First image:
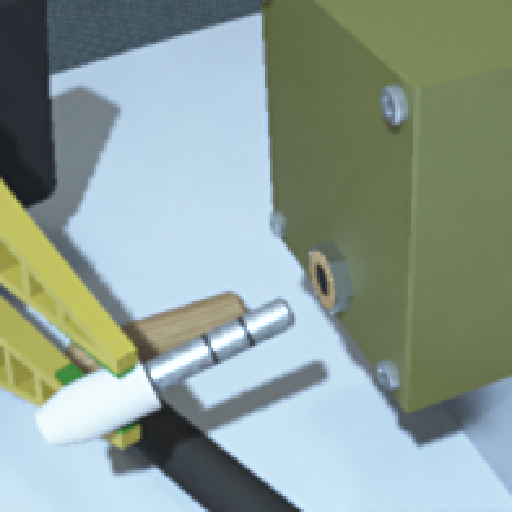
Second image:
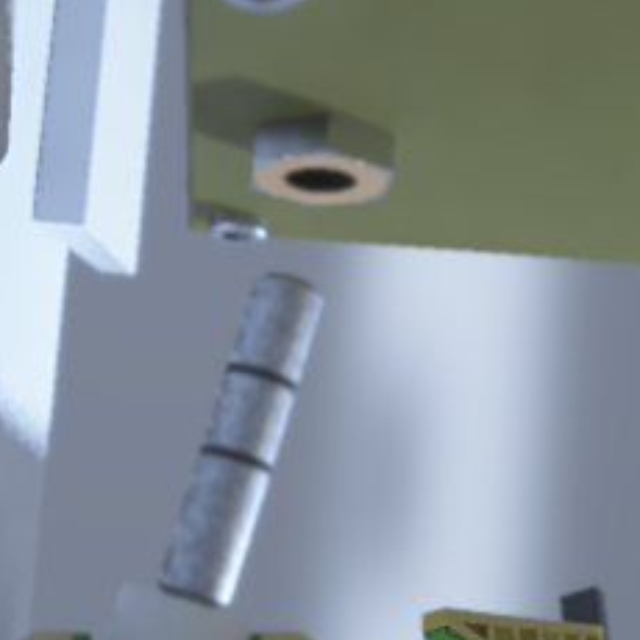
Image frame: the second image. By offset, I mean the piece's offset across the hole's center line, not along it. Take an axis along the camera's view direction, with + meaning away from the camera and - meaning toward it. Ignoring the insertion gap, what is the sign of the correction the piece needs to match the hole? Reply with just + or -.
-
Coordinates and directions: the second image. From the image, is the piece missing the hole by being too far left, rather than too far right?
Yes
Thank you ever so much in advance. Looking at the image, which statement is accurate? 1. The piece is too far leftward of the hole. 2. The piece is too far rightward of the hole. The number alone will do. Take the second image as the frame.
1
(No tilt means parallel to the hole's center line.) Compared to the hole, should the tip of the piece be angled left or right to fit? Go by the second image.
Left.
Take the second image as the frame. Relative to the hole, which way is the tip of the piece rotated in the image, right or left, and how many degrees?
Right, 13 degrees
